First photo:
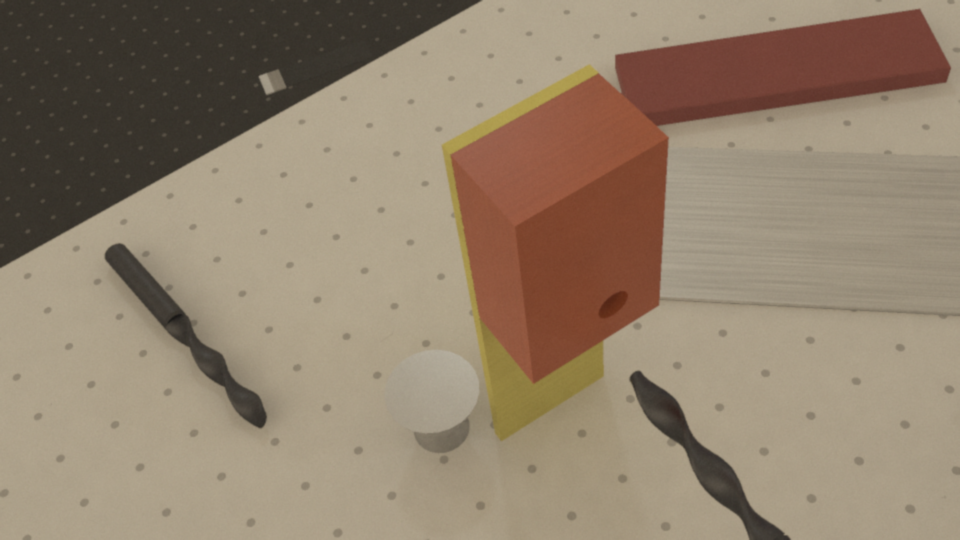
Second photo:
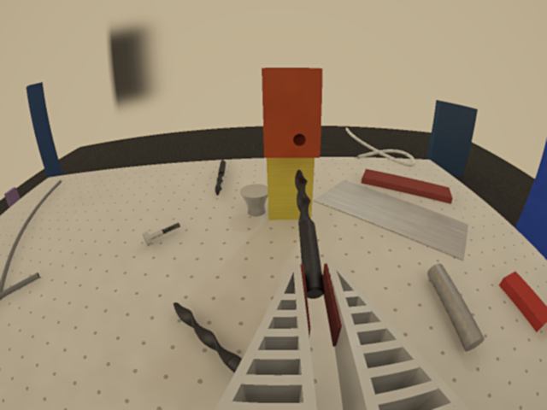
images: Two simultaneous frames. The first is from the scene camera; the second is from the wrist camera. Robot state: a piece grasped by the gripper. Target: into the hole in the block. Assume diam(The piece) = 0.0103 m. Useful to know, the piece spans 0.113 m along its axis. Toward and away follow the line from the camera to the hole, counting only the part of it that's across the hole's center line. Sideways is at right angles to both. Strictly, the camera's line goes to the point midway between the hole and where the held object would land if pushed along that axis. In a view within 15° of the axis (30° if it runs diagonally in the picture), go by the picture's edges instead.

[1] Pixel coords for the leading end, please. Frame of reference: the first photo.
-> [635, 376]

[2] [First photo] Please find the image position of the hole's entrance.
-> [613, 304]

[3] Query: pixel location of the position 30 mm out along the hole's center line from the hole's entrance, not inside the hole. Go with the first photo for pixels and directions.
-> [679, 376]

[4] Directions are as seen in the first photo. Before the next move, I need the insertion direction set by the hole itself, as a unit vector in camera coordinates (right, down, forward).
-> [-0.54, -0.65, 0.54]

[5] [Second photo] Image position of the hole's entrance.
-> [299, 139]

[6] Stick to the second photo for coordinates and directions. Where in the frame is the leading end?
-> [300, 174]

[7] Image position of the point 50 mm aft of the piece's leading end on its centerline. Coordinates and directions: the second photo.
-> [305, 212]

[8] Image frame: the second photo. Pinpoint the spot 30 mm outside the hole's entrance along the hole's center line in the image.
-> [302, 151]

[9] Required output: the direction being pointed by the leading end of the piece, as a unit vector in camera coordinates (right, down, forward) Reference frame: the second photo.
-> [0.01, -0.60, 0.80]

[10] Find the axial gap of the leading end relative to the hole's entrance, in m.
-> 0.0107 m

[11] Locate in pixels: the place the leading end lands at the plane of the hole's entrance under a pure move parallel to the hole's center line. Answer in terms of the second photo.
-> [299, 169]

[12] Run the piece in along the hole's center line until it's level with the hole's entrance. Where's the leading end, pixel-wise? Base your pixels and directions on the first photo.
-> [614, 352]

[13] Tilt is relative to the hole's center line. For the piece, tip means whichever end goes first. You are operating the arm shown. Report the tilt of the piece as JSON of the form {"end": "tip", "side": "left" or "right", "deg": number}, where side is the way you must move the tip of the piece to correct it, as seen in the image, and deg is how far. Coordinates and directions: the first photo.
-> {"end": "tip", "side": "left", "deg": 3}

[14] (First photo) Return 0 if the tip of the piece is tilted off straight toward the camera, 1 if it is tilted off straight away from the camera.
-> 0

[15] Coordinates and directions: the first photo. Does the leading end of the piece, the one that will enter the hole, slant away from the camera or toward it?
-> toward

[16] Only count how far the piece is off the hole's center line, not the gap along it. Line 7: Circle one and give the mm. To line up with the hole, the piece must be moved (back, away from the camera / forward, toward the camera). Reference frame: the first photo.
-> Forward, toward the camera, 25.0 mm

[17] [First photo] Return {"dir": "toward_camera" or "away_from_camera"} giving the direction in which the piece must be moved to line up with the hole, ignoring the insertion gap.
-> {"dir": "toward_camera"}
